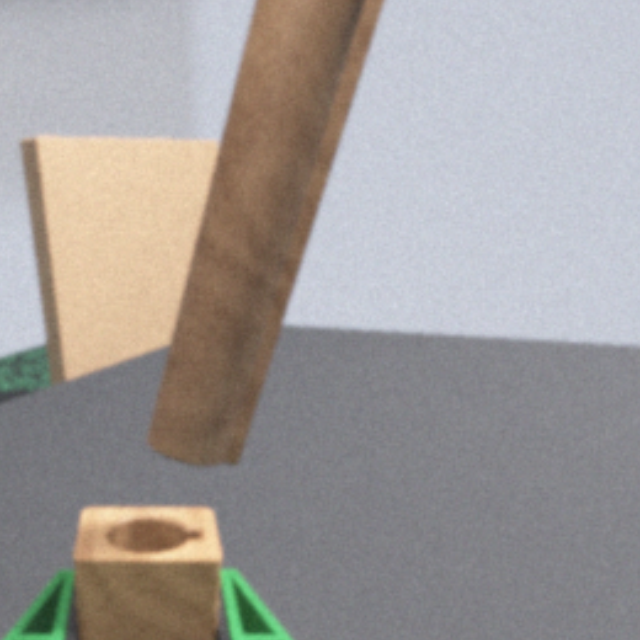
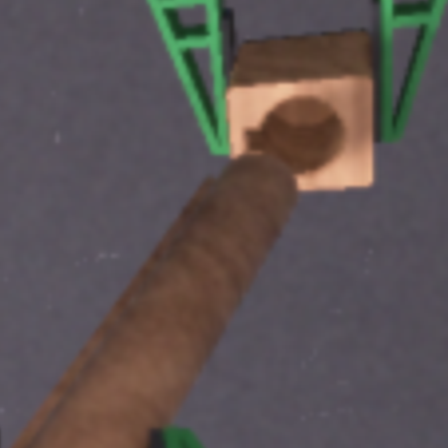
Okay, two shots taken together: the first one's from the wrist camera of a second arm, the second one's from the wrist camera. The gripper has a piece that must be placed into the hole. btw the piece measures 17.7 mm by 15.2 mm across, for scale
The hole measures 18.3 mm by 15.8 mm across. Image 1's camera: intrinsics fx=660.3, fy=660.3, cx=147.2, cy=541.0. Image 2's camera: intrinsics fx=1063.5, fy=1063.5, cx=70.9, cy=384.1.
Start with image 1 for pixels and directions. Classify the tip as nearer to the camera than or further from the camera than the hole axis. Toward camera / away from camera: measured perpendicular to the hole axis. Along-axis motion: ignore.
further
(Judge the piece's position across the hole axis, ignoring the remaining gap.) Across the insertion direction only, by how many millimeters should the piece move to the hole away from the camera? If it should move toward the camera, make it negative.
-3.0 mm
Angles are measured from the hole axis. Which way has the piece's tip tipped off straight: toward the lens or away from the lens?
Toward the lens, by 3°.
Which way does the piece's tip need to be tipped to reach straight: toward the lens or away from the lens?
Away from the lens, by 3°.
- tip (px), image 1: (184, 451)
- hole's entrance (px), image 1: (147, 532)
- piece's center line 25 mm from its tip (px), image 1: (222, 315)
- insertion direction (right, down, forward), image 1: [0.00, 0.88, 0.47]
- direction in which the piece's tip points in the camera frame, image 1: [-0.23, 0.88, 0.42]
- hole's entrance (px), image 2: (300, 137)
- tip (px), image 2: (259, 188)
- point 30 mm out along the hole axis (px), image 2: (294, 206)
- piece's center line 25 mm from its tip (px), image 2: (215, 257)
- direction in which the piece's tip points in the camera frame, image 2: [0.42, -0.60, 0.68]
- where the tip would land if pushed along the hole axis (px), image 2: (265, 154)
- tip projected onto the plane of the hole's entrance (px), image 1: (182, 526)
